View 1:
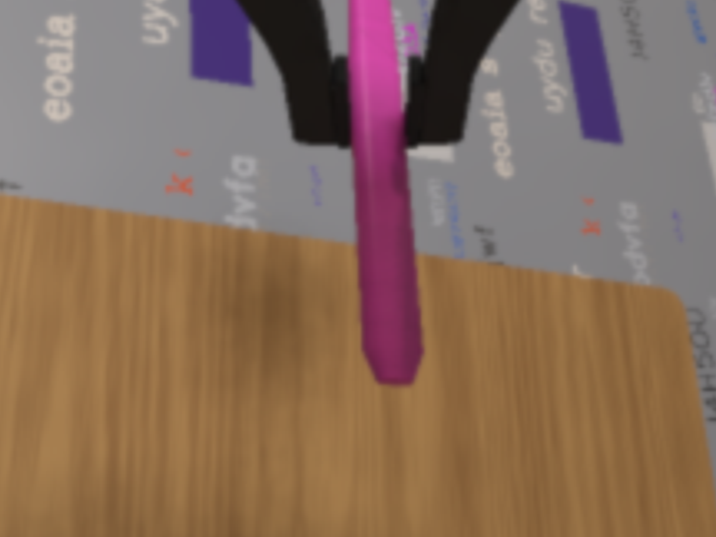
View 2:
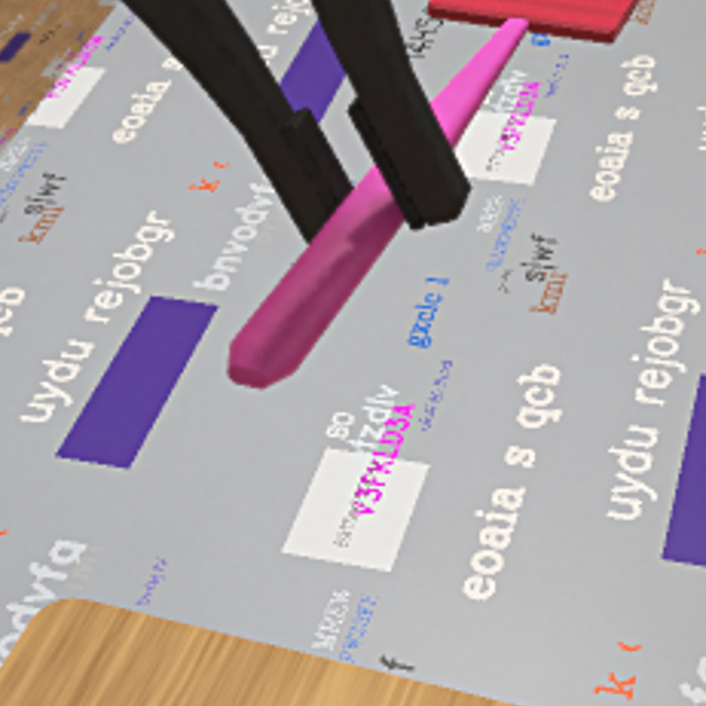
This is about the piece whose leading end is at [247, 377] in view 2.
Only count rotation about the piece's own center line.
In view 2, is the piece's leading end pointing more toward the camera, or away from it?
toward

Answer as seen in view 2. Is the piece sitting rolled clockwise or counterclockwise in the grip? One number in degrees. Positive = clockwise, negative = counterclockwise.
25.1

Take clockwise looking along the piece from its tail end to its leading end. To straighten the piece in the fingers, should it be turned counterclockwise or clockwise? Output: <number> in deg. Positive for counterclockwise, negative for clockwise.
-25.1

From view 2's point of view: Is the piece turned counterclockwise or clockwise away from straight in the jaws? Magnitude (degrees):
25.1° clockwise
